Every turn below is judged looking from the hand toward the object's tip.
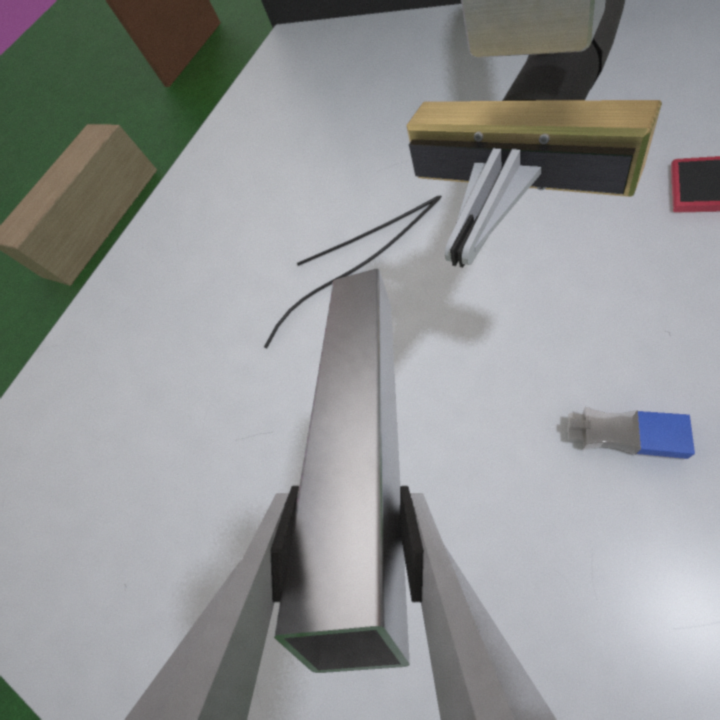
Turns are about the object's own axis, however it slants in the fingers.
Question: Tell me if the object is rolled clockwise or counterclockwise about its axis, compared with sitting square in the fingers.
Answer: Counterclockwise

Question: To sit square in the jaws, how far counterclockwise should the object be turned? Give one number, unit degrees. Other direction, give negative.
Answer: -18
